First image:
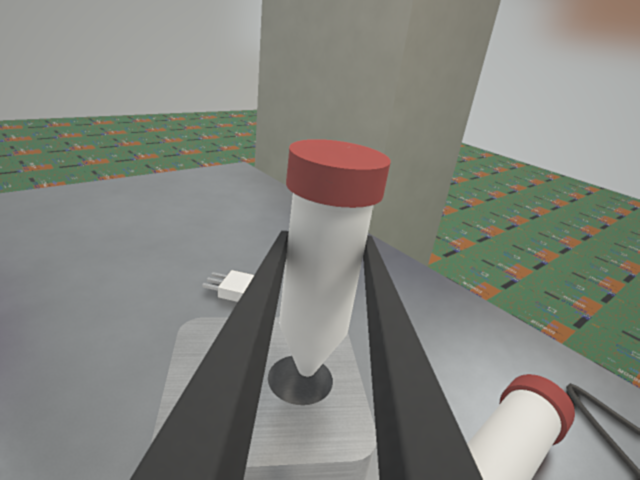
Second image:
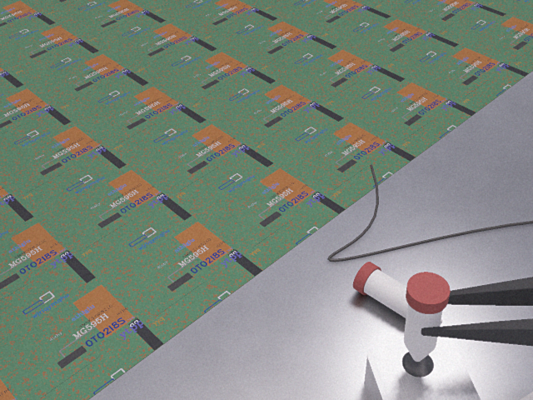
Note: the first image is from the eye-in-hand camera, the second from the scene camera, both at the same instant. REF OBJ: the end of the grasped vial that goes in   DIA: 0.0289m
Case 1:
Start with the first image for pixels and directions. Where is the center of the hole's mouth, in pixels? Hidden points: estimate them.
(300, 378)
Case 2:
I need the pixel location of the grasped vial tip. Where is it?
(306, 370)
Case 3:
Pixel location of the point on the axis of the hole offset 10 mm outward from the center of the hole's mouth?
(302, 361)
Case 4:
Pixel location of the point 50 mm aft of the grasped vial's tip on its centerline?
(321, 274)
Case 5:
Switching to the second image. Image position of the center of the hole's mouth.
(417, 363)
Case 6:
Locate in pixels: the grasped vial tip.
(417, 358)
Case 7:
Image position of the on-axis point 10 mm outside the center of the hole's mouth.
(419, 357)
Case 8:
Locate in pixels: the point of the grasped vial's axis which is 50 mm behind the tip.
(422, 324)
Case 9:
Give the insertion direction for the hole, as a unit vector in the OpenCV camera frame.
[0.04, 0.73, 0.68]
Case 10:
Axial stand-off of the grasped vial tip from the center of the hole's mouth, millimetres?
4.7 mm
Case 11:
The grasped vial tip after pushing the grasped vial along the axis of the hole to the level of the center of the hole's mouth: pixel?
(416, 361)
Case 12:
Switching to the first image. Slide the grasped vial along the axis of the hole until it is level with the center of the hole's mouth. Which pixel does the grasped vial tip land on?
(305, 377)
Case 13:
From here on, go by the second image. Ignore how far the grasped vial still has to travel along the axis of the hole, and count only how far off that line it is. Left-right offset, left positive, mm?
1.4 mm
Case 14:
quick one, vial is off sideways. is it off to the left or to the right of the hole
to the left
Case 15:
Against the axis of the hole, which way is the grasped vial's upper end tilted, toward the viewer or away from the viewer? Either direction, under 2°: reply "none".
none
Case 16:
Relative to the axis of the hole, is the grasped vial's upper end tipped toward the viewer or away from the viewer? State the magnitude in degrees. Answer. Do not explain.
0°
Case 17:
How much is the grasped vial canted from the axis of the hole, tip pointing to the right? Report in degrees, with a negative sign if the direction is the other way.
1
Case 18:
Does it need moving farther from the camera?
No.
